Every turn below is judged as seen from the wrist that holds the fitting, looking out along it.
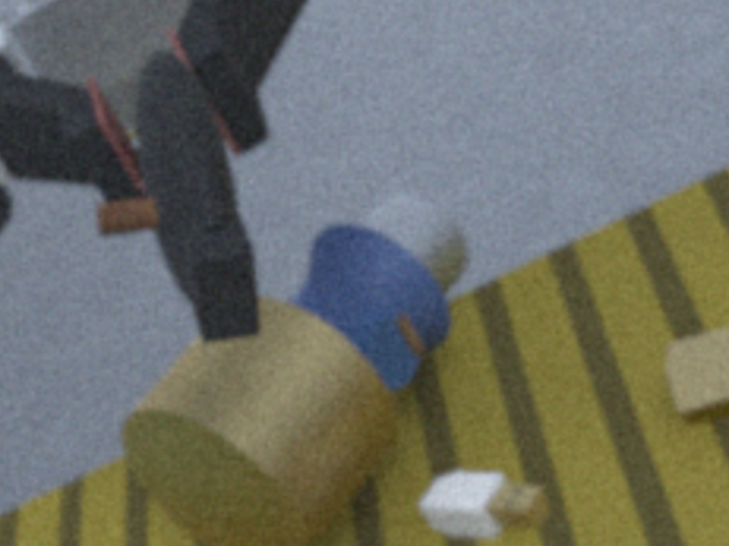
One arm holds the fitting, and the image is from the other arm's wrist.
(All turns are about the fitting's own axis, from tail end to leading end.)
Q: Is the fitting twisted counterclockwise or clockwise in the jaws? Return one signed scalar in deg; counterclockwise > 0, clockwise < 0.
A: 24
